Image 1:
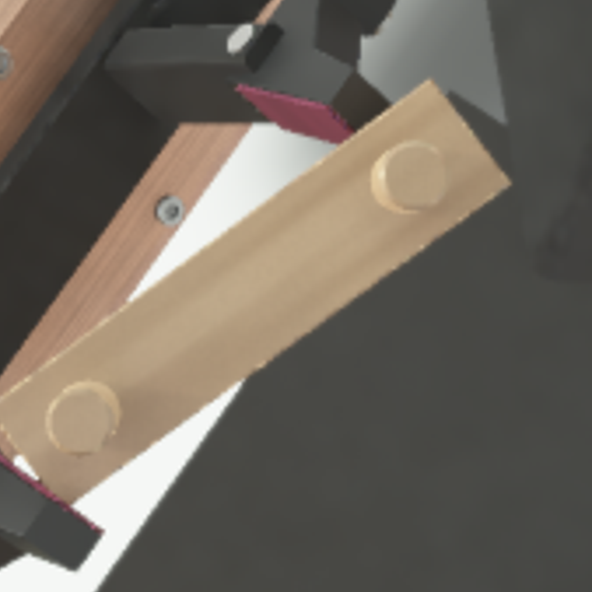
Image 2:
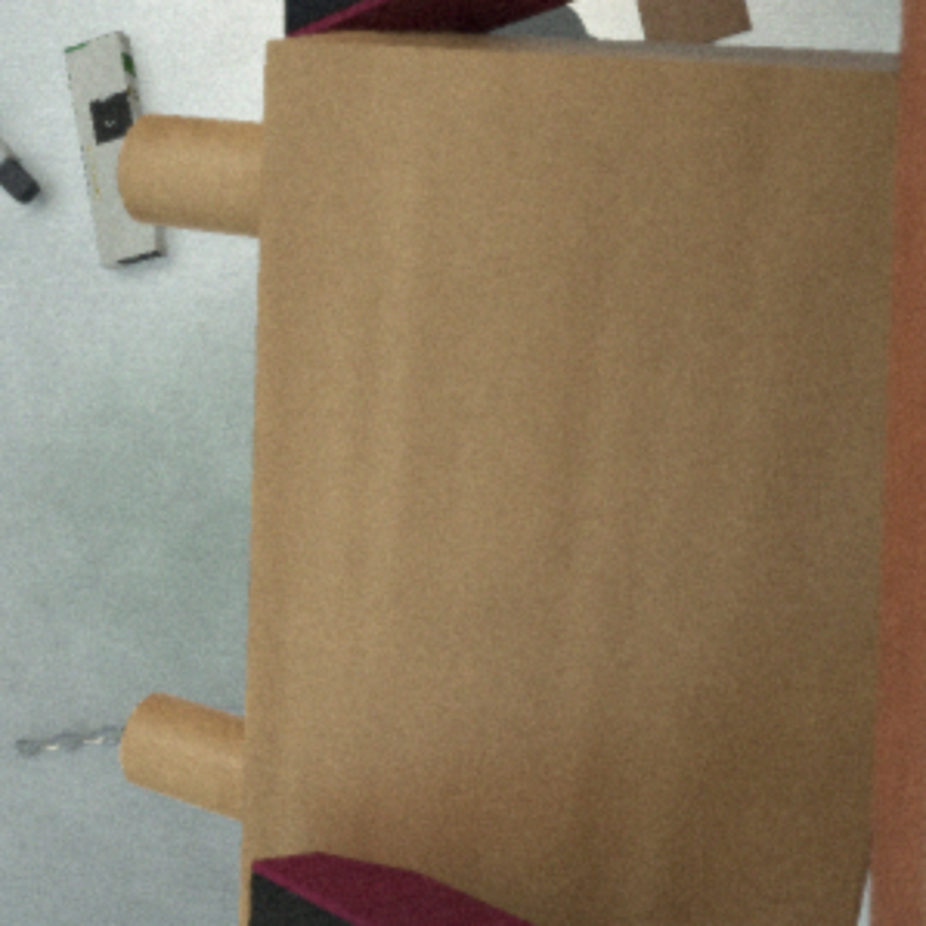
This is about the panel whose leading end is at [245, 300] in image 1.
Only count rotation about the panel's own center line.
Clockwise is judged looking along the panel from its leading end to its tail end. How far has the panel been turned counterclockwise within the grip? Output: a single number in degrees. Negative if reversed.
-18

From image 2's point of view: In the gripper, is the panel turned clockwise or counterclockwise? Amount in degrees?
Counterclockwise, 18 degrees

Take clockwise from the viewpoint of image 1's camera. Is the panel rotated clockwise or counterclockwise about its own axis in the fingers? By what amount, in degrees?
Clockwise, 18 degrees
